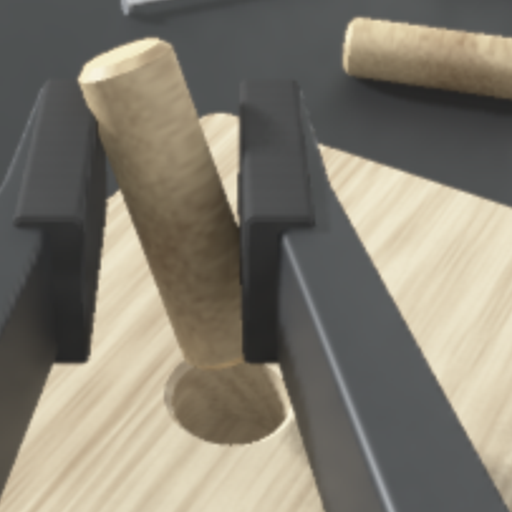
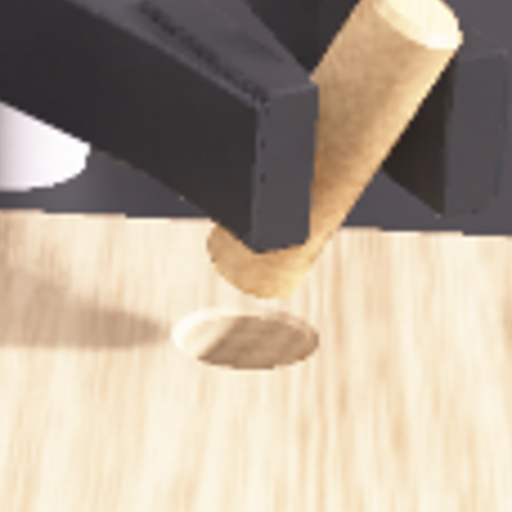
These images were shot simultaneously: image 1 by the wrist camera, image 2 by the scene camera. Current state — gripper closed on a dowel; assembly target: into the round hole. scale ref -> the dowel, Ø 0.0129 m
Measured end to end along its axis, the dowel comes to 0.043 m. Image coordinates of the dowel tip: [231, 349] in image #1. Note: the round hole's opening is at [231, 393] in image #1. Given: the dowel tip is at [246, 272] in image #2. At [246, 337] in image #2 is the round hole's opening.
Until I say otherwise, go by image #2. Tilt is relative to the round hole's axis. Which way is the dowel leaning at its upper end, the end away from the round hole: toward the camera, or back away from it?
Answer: Toward the camera
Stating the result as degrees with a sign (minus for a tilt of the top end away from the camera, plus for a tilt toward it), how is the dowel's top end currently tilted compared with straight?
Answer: +5.3°
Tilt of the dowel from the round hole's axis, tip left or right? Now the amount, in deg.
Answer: 26.3° left
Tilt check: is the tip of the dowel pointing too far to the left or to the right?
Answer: left
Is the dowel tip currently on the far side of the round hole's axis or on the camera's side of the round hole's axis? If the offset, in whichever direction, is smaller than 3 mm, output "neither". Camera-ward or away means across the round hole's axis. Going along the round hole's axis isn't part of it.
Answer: neither
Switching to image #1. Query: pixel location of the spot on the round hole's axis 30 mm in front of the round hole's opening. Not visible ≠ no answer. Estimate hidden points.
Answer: [233, 216]
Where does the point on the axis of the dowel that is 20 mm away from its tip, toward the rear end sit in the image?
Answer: [181, 213]
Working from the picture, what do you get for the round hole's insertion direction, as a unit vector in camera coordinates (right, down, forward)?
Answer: [0.00, 0.90, 0.44]
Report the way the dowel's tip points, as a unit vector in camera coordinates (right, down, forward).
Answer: [0.34, 0.93, 0.12]
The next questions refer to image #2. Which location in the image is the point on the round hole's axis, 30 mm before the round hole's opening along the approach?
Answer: [258, 118]
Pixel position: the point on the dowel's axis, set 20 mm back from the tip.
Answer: [326, 150]
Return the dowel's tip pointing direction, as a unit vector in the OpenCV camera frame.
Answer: [-0.46, 0.72, 0.53]
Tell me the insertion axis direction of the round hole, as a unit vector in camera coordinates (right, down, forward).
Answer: [-0.02, 0.87, 0.48]
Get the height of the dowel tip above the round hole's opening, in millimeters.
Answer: 8.7
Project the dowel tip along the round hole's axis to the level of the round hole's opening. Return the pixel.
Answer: [243, 334]
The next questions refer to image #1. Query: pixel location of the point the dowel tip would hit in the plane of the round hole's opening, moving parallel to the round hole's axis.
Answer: [231, 397]
